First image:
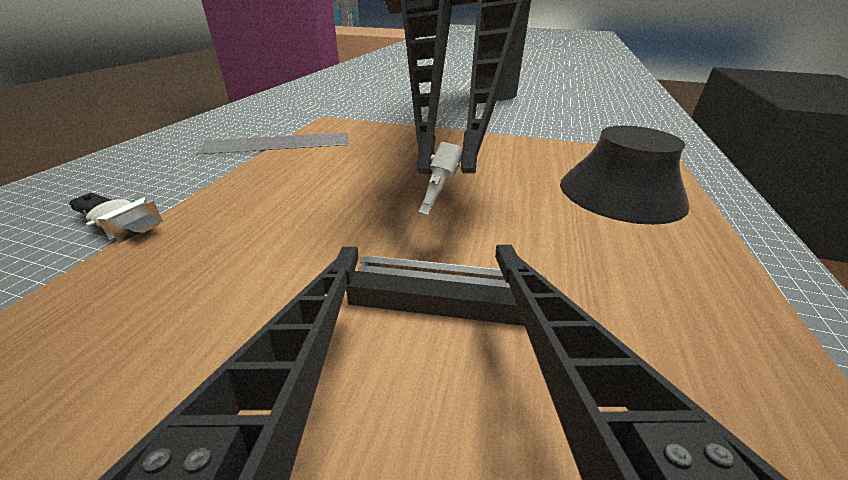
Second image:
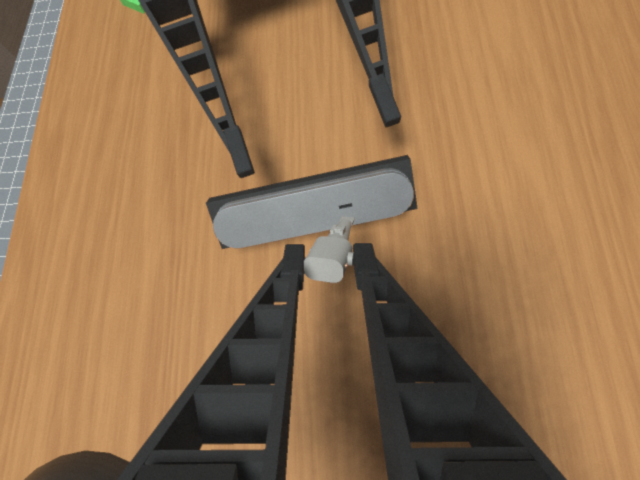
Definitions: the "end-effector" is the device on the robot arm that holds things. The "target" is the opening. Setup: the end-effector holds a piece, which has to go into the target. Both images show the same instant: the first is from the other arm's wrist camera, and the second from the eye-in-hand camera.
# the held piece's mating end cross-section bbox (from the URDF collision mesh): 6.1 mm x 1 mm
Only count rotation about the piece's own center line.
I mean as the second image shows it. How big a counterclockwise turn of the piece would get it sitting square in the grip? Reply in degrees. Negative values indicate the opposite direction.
-1
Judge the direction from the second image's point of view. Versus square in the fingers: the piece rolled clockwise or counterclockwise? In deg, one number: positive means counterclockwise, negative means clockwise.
1
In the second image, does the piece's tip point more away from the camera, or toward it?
Away
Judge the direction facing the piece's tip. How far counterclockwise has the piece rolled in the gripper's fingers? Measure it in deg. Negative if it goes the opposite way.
-1
